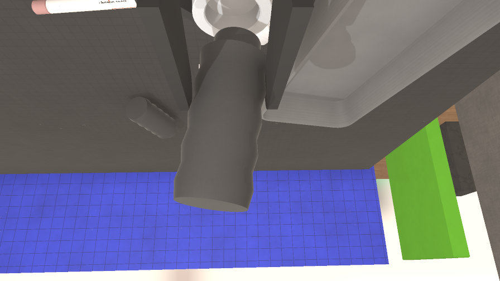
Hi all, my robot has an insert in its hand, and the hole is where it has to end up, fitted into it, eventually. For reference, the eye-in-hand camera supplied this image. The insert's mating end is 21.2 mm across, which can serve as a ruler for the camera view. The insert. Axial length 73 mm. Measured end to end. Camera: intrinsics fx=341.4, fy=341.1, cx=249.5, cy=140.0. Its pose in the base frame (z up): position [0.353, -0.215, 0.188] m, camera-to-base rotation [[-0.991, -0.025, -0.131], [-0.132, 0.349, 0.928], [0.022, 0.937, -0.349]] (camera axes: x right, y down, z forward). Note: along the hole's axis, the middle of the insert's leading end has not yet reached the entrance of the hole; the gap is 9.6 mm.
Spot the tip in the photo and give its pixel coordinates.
(237, 41)
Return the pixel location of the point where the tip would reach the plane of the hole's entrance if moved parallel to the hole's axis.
(237, 24)
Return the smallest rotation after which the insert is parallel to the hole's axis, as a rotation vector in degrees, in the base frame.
[4, -9, 0]
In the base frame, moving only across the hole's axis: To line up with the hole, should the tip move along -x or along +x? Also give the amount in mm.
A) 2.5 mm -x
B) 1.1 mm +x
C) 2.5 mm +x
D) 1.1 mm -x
C
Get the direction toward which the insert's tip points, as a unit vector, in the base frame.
[-0.14, -0.04, -0.99]
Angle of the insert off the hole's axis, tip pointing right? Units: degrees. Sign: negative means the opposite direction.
9.7
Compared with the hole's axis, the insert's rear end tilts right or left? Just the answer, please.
Left
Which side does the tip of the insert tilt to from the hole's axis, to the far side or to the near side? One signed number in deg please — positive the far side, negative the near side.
-2.8
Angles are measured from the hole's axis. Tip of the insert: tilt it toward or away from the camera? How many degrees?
Away, 2.8°
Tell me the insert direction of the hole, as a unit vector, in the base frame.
[0.02, 0.03, -1.00]
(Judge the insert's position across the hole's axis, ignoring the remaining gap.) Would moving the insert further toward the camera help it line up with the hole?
Yes
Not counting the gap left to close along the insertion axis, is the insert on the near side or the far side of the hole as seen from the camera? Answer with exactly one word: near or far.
far
